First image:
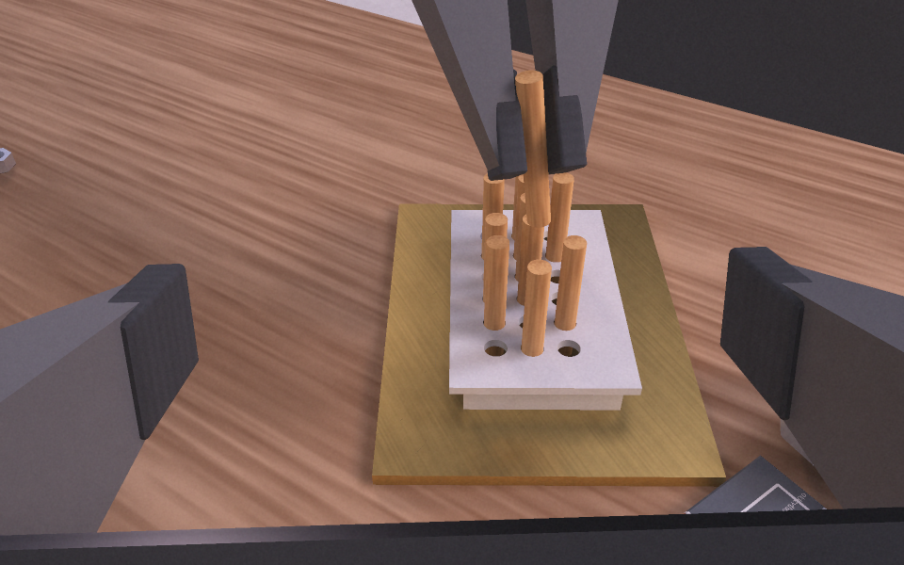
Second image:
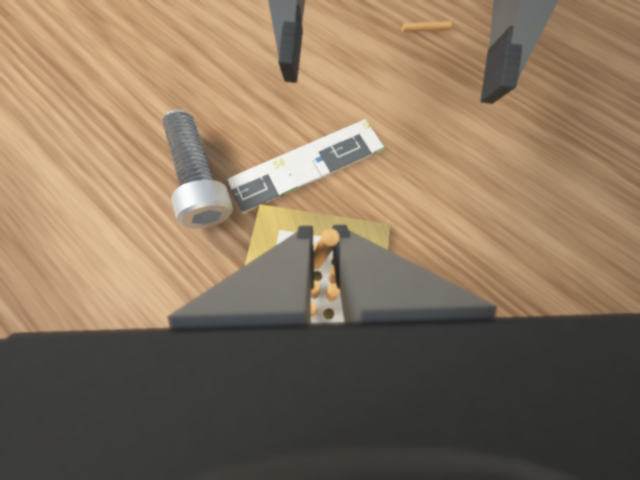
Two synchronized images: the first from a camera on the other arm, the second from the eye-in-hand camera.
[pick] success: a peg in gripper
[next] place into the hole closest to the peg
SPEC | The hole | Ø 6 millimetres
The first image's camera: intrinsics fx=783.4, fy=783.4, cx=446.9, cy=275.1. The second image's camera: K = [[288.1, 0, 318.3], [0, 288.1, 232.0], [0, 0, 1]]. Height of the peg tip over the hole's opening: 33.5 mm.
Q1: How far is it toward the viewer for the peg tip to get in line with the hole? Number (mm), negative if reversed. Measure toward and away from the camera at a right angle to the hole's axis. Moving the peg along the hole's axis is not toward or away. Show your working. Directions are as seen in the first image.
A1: Bottom at (539, 220), hole at (529, 322)
Gap along the axis ≈ 33.5 mm
Pushed straight in, it lands at (530, 322)
Its miss has a component of 0.1 px toward the viewer
Scale that way ≈ 2.64 px/mm
Offset = 0.1 / 2.64 = 0.0 mm
Final answer: 0.0
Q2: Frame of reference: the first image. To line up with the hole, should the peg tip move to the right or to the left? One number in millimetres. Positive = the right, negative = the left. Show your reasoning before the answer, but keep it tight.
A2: Bottom at (539, 220), hole at (529, 322)
Gap along the axis ≈ 33.5 mm
Pushed straight in, it lands at (530, 322)
Its miss has a component of 0.5 px to the right
Scale that way ≈ 3.83 px/mm
Offset = 0.5 / 3.83 = 0.1 mm
Final answer: -0.1
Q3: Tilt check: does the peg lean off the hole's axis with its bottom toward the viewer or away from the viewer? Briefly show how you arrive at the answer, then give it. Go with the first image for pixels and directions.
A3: If it were straight, the peg would be seen about 54° from end-on
It's seen about 51° from end-on
Its top leans 54 - 51 = 3° toward the viewer, so its bottom points away from the viewer
Final answer: Away
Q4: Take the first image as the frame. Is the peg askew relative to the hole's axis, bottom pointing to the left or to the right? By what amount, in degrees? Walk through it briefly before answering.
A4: Bottom at (539, 220)
30 mm back along its center line: (531, 108)
If it were straight, that would be at (548, 105)
The difference has a component of 17.4 px to the left
At about 4.8 px/mm, that's 17.4 / 4.8 = 3.6 mm
Its top leans asin(3.6 / 30) = 7° that way, so its bottom points to the right
Final answer: Right, 7 degrees
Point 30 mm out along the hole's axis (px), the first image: (537, 231)
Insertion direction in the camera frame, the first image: [0.01, 0.76, 0.65]
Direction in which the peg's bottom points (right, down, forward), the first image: [0.13, 0.73, 0.67]
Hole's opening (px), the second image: (317, 276)
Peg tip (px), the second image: (316, 262)
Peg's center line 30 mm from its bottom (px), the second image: (326, 243)
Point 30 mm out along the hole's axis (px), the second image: (316, 264)
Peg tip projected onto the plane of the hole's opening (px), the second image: (316, 275)
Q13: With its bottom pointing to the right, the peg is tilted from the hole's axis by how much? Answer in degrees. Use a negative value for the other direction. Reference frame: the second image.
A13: -7
